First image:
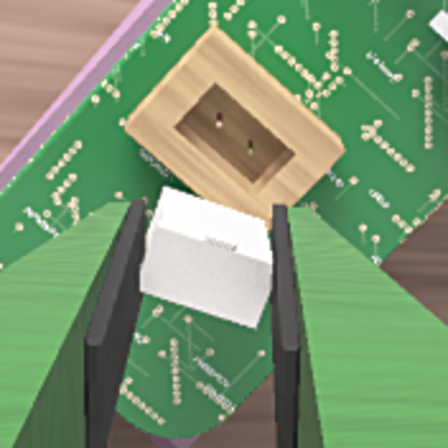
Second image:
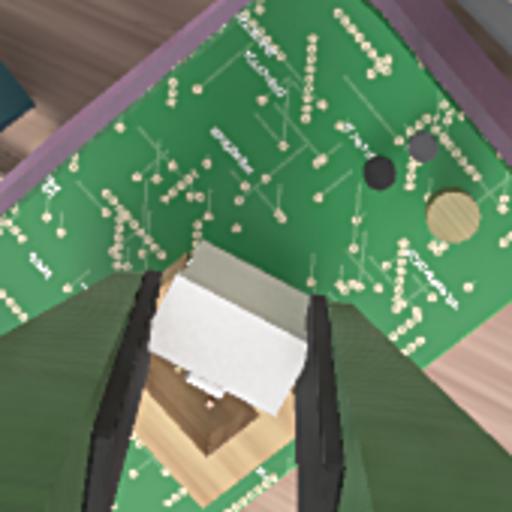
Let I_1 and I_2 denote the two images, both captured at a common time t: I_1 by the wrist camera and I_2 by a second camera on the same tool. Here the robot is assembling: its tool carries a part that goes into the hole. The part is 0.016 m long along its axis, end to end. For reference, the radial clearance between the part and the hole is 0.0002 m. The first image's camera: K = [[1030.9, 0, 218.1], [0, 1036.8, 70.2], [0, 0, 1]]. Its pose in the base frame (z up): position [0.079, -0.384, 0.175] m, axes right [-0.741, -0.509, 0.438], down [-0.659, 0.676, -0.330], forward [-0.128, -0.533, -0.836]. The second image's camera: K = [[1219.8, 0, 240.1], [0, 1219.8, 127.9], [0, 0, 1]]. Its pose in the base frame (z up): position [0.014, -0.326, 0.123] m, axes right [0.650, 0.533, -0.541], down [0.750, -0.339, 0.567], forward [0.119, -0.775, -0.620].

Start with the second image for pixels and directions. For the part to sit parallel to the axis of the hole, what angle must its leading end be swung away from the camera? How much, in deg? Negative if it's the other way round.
0

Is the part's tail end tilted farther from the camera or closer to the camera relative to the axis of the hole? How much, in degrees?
0°

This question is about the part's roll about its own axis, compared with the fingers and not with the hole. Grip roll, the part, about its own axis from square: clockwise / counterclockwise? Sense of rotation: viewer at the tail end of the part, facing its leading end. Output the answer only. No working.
Clockwise

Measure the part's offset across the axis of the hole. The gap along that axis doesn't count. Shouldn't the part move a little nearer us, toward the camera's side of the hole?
No

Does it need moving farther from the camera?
Yes.

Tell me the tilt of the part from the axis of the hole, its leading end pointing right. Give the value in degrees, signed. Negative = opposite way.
3

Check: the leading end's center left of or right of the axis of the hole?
Right

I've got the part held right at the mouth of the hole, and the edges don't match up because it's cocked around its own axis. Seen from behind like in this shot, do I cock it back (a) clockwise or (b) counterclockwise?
a

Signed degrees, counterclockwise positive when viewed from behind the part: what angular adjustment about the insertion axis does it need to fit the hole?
-22
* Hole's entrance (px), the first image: (234, 140)
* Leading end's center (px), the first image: (204, 230)
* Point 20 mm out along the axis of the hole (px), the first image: (235, 185)
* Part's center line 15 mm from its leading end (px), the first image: (206, 273)
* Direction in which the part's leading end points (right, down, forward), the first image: [-0.04, -0.22, 0.98]
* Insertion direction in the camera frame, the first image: [0.01, -0.21, 0.98]
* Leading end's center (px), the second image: (240, 297)
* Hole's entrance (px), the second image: (193, 391)
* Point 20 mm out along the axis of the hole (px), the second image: (176, 467)
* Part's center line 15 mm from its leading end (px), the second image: (227, 341)
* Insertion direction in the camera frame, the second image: [0.05, -0.20, 0.98]
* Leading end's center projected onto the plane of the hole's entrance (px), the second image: (241, 296)
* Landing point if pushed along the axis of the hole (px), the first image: (204, 228)

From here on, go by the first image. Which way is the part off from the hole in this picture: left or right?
left

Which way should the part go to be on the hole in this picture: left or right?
right
